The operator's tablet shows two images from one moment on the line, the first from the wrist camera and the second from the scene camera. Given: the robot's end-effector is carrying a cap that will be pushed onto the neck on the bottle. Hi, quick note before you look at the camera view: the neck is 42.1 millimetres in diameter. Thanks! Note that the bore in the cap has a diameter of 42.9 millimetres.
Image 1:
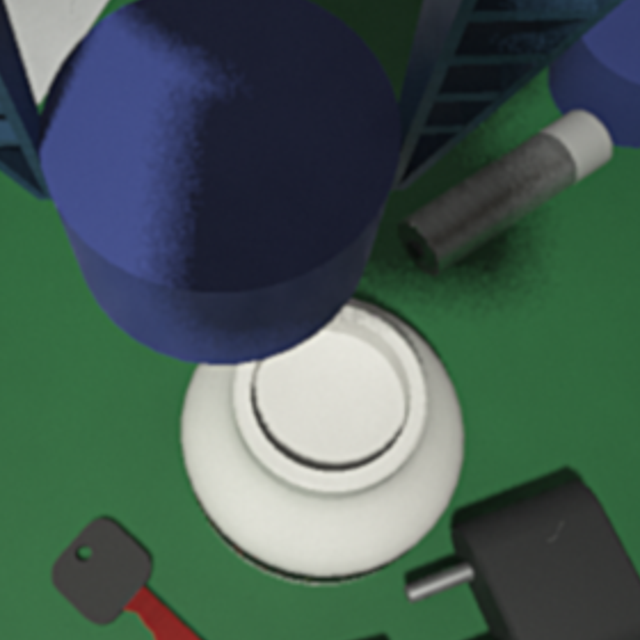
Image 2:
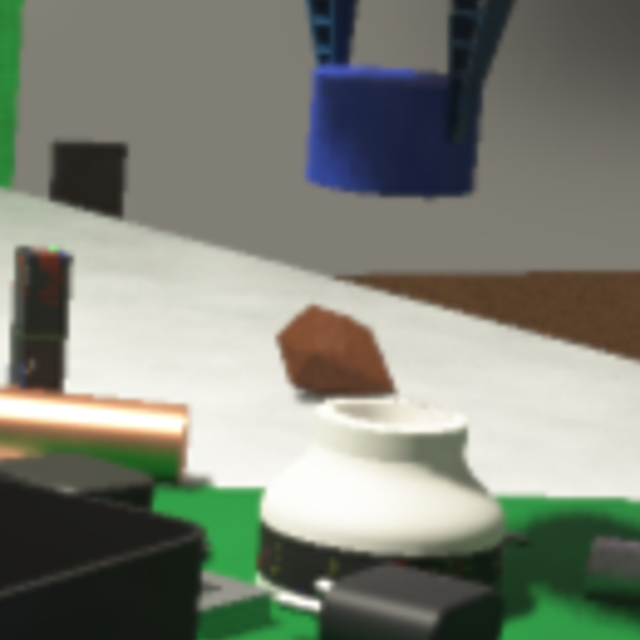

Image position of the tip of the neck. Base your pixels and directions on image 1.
[330, 391]
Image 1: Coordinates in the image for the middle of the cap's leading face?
[222, 224]
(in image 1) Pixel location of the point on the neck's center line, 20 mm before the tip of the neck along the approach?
[337, 361]
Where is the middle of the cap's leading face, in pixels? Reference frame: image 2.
[389, 184]
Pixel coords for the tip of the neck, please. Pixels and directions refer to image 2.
[393, 413]
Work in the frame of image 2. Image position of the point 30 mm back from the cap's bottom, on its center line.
[398, 76]
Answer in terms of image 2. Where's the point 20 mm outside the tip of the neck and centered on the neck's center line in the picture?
[399, 342]
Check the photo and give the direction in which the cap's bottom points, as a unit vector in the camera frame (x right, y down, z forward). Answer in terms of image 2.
[-0.07, 0.96, 0.26]
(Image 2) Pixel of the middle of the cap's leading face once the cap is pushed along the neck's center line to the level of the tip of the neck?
[369, 396]
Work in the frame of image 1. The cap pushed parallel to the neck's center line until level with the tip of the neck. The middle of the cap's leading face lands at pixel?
[232, 350]
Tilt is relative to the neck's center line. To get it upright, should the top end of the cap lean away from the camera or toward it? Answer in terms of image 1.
away
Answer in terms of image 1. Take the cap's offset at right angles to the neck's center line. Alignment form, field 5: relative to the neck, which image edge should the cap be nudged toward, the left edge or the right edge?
Right edge
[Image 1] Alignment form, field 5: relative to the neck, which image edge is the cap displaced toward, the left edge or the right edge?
Left edge
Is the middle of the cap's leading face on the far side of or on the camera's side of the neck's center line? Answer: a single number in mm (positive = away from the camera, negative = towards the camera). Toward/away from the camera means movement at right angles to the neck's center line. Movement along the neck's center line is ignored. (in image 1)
7
